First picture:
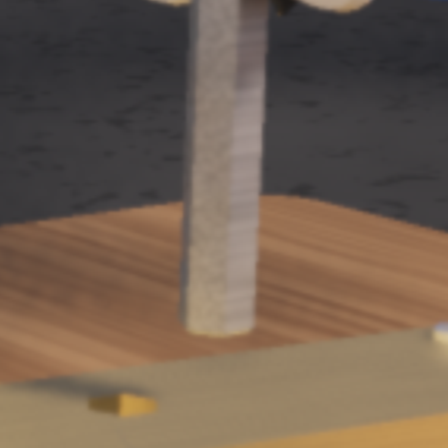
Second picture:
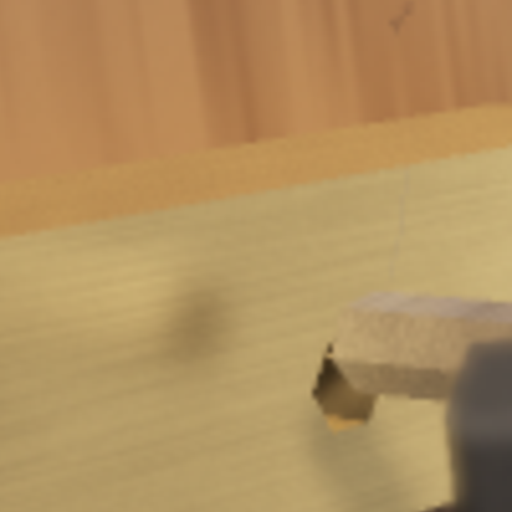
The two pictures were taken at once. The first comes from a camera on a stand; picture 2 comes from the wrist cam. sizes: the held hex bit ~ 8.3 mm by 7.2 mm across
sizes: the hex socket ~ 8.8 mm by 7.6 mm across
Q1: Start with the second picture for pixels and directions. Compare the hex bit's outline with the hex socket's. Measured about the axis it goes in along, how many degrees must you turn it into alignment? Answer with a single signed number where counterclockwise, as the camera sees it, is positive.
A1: -9.1 degrees
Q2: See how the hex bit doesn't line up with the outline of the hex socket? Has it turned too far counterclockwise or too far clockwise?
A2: counterclockwise
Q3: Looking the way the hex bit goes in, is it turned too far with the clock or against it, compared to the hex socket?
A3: Against it
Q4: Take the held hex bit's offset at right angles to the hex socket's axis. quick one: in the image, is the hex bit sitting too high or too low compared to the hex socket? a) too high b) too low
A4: a
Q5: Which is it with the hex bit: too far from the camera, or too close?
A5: Too close to the camera, 9 mm.
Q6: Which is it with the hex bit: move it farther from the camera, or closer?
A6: Move it farther from the camera, 9 mm.
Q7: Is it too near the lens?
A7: Yes
